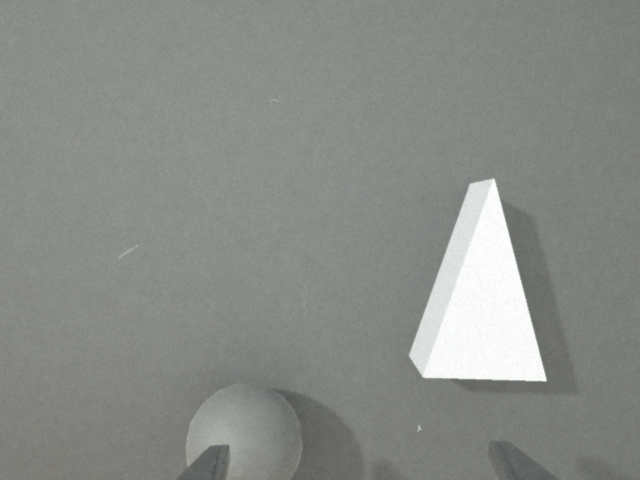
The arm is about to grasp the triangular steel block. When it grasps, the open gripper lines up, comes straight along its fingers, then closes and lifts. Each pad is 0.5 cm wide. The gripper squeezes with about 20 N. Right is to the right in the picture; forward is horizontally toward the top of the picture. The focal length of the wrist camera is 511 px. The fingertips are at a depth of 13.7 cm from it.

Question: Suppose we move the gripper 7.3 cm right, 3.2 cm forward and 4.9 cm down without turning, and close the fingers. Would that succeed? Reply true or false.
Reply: false

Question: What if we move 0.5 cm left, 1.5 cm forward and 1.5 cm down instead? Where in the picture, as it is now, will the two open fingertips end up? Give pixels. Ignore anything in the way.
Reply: [223, 378] and [456, 375]

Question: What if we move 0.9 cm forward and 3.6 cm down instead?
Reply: [248, 375] and [452, 371]

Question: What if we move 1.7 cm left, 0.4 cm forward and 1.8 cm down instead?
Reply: [185, 411] and [413, 407]
